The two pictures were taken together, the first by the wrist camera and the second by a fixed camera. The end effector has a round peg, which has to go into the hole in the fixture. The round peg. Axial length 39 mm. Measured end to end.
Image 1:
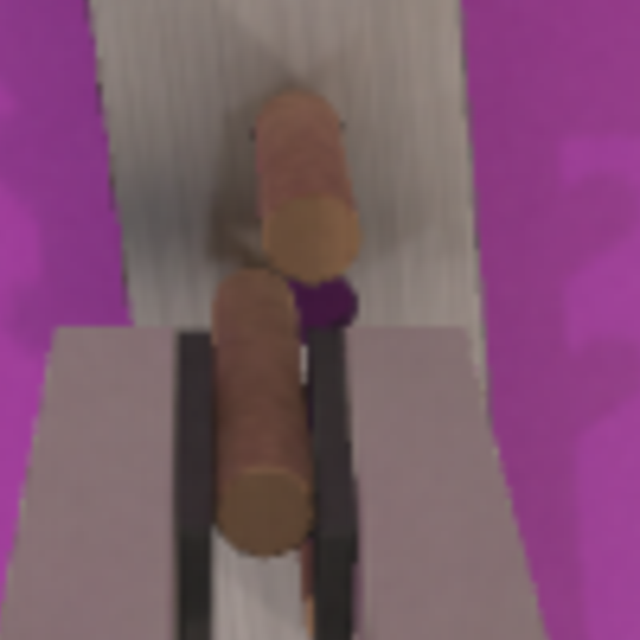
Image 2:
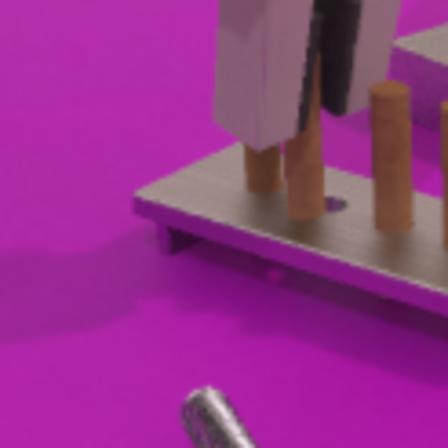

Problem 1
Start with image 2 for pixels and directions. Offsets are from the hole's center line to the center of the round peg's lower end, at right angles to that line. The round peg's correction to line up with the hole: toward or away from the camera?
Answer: Away

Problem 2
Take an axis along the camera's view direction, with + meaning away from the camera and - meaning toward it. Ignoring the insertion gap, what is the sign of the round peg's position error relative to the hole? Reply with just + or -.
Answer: -
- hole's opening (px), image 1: (315, 307)
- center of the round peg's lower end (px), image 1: (253, 305)
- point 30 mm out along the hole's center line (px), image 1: (335, 461)
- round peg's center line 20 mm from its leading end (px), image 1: (259, 402)
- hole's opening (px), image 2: (327, 205)
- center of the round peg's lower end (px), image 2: (306, 213)
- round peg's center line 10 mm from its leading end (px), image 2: (303, 161)
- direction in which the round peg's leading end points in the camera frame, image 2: [0.04, 0.91, 0.41]
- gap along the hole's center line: 0.1 mm
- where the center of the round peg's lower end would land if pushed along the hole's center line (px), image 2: (306, 214)
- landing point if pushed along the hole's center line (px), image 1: (253, 305)

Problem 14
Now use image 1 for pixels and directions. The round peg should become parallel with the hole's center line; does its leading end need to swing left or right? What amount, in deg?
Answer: 0 deg

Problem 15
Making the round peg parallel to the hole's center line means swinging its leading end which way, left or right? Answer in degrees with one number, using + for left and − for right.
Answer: 0
